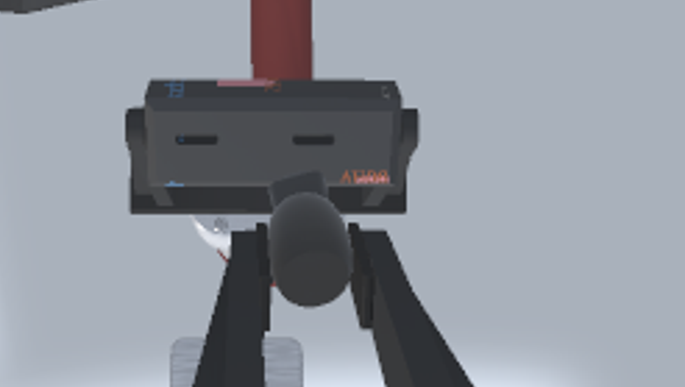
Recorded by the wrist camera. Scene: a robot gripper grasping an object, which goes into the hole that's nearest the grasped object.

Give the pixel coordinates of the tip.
(295, 174)

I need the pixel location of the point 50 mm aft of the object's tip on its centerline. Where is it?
(311, 267)

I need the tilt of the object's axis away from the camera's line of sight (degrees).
19 deg

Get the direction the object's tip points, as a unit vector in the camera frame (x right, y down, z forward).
[-0.02, -0.37, 0.93]

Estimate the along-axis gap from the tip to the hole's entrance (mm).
21.7 mm

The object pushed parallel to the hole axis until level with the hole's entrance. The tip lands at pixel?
(292, 137)

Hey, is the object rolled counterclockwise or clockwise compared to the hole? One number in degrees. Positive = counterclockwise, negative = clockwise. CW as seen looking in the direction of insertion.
16

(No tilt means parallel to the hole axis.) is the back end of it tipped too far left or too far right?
right

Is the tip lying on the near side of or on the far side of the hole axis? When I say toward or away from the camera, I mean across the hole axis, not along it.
Near side

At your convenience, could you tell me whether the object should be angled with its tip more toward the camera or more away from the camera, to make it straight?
Toward

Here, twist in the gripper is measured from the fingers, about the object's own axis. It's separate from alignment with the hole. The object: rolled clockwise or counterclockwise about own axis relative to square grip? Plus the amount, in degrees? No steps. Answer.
Counterclockwise, 16 deg
